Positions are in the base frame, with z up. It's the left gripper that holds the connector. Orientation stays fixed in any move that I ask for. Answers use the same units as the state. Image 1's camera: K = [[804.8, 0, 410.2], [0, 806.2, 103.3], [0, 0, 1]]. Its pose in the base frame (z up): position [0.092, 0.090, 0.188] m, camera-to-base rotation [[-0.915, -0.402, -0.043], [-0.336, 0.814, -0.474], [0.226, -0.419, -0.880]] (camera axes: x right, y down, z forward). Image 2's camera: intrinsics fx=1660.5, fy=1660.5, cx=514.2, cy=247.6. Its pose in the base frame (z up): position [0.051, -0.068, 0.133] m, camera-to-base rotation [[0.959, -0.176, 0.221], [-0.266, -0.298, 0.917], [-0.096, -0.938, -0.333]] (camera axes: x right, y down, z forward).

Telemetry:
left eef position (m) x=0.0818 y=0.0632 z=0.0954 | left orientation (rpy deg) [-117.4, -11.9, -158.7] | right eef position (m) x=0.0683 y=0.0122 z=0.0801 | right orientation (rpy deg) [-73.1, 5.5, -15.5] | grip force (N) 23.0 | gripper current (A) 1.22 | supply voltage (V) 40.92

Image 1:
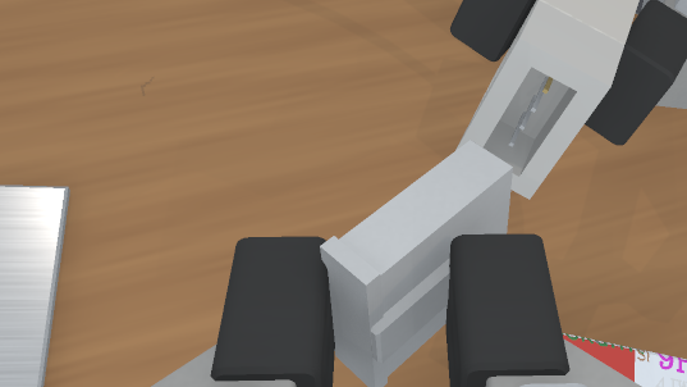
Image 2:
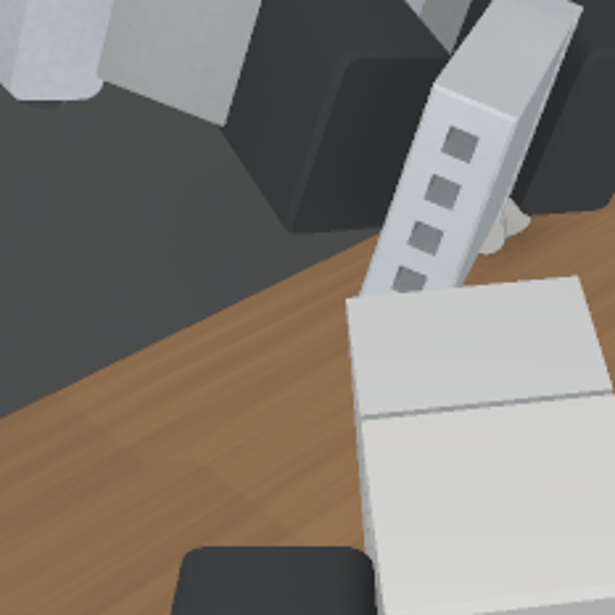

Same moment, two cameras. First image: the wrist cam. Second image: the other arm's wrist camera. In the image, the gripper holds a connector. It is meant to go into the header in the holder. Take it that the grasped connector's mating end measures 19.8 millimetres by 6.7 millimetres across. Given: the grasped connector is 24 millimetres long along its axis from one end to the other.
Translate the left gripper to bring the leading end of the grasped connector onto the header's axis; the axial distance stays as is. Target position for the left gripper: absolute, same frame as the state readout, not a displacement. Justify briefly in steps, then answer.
Now at x=0.0818 y=0.0632 z=0.0954
Move by x=-0.0005 y=0.0012 z=-0.0036
x: 0.0818 - 0.0005 = 0.0813
y: 0.0632 + 0.0012 = 0.0644
z: 0.0954 - 0.0036 = 0.0918
So: x=0.0813 y=0.0644 z=0.0918
